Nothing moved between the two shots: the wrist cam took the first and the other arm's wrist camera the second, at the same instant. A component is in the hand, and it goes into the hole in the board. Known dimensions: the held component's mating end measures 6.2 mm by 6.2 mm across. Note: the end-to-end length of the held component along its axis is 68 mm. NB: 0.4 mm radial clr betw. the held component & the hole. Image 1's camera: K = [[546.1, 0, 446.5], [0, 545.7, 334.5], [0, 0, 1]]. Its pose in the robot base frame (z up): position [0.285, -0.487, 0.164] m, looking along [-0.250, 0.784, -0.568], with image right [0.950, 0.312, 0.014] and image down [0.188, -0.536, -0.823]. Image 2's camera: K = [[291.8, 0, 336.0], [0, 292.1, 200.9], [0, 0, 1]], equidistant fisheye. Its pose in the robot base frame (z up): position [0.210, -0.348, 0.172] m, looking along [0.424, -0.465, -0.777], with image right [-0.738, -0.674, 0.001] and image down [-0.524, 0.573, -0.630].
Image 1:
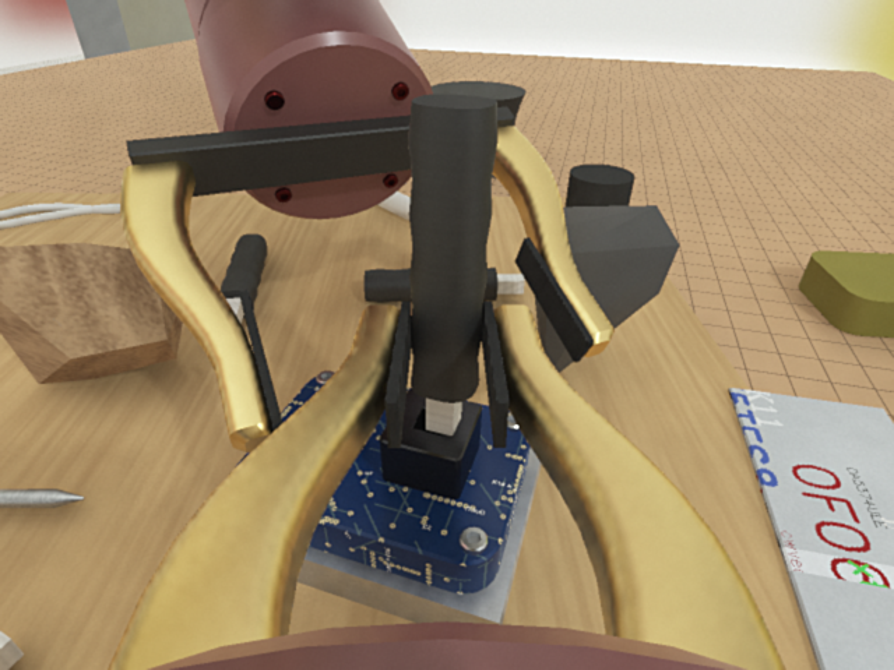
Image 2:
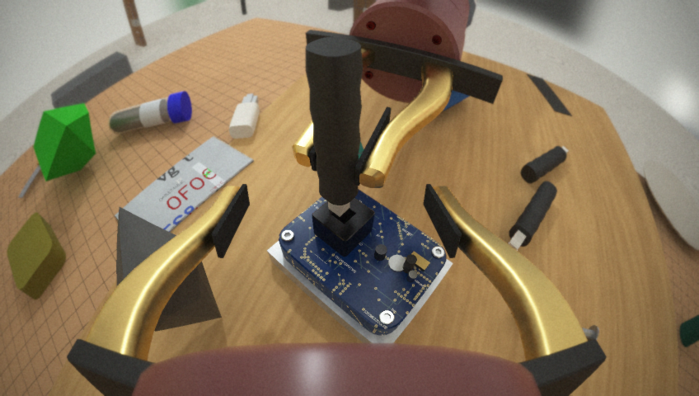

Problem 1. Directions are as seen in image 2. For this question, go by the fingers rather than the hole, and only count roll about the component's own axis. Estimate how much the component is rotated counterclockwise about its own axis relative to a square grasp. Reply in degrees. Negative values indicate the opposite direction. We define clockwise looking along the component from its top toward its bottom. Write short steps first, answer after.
Across its bottom, its midline runs from (333, 204) to (344, 212)
Square in the fingers, that would run from (332, 206) to (346, 210)
So it's rolled about 18° clockwise
=> -18
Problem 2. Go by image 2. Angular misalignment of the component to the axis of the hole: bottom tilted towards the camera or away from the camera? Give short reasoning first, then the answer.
If it were straight, the component would be seen about 38° from end-on
It's seen about 36° from end-on
Its top leans 38 - 36 = 2° towards the camera, so its bottom points away from the camera
=> Away
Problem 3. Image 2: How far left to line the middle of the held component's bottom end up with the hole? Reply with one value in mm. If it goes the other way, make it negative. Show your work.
Bottom at (339, 208), hole at (343, 213)
Gap along the axis ≈ 0.3 mm
Pushed straight in, it lands at (339, 208)
Its miss has a component of 4.5 px left
Scale that way ≈ 2.47 px/mm
Offset = 4.5 / 2.47 = 1.8 mm
=> -1.8
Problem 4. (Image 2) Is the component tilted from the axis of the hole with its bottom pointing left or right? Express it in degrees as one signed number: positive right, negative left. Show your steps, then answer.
Bottom at (339, 208)
50 mm back along its center line: (335, 103)
If it were straight, that would be at (340, 100)
The difference has a component of 5.0 px left
At about 3.54 px/mm, that's 5.0 / 3.54 = 1.4 mm
Its top leans asin(1.4 / 50) = 2° that way, so its bottom points right
=> 2
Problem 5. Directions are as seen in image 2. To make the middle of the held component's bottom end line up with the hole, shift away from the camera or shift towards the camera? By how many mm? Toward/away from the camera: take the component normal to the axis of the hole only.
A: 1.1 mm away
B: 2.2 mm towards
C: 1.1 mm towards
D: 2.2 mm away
B
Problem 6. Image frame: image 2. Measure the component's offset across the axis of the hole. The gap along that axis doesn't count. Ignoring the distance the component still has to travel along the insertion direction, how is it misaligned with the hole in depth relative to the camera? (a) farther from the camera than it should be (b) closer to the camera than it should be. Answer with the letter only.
a
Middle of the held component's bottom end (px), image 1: (443, 424)
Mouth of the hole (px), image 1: (432, 420)
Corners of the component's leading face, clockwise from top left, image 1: (435, 412), (460, 418), (452, 436), (425, 429)
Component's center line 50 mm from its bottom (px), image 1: (451, 208)
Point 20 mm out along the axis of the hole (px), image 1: (432, 349)
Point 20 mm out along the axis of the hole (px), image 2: (344, 179)
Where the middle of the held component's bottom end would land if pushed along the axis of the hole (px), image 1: (443, 425)
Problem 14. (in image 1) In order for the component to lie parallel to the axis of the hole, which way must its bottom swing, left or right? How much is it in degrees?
Right, 1°
